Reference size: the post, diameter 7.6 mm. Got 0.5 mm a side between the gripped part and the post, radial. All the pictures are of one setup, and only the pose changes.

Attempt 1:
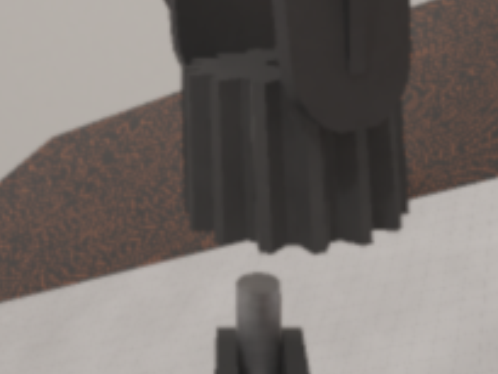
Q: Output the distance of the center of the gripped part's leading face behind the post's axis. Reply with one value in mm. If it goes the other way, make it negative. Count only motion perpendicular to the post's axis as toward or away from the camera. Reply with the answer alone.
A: 1

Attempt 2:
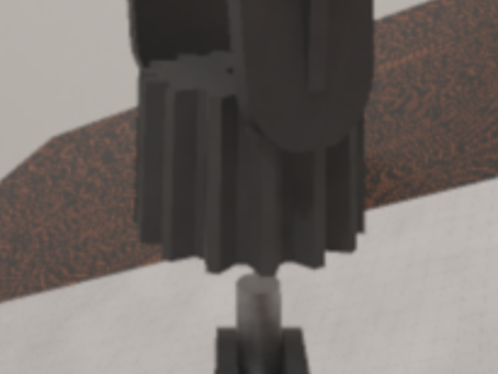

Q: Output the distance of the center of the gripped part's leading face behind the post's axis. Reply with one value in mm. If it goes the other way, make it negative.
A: -3

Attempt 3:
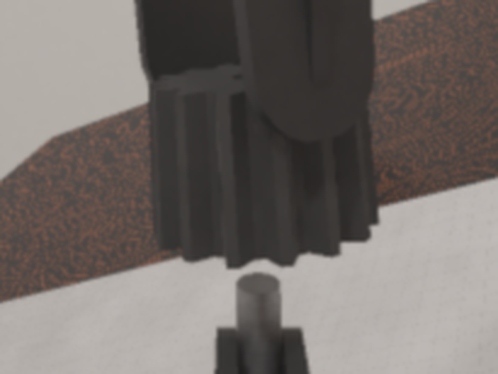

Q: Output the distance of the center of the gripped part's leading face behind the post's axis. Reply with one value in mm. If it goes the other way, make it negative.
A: 0

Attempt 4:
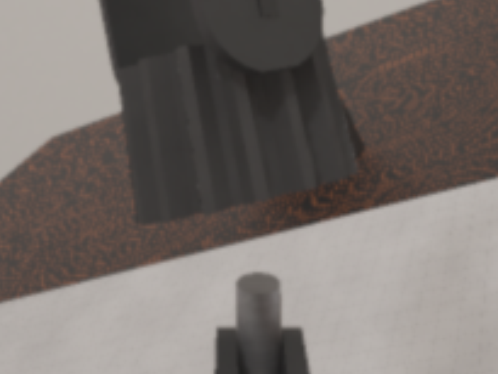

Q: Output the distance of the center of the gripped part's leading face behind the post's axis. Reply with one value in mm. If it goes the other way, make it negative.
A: -1

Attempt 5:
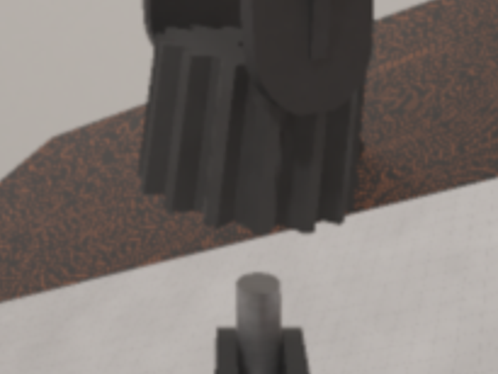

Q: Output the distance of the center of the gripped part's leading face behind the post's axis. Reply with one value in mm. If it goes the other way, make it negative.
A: 4

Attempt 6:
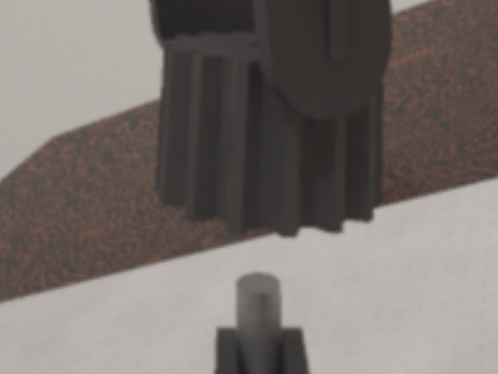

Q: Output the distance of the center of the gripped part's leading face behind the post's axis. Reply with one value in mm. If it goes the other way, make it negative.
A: -1
